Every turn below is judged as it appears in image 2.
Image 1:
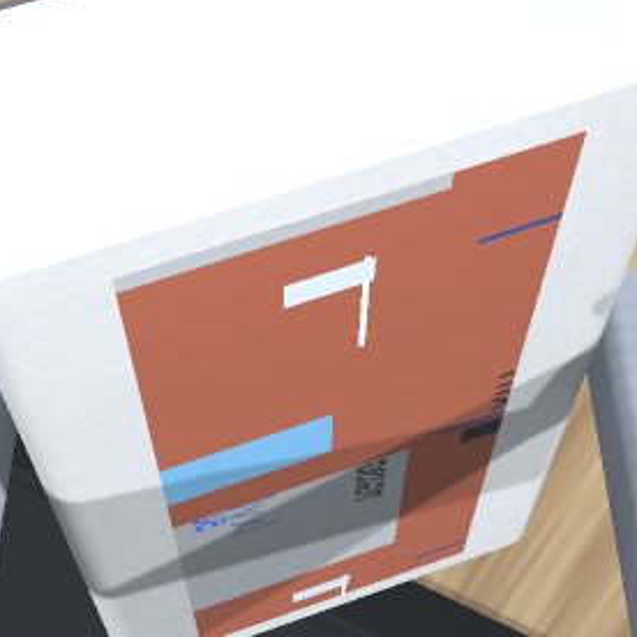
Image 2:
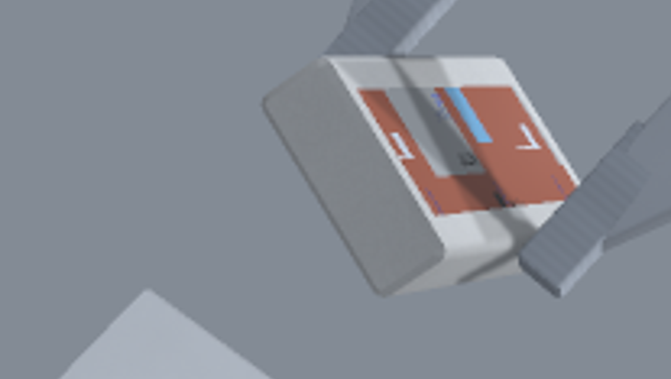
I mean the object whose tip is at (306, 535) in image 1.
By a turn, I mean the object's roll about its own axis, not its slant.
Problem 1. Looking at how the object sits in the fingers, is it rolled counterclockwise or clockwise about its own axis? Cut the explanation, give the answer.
clockwise
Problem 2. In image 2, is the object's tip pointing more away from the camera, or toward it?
toward
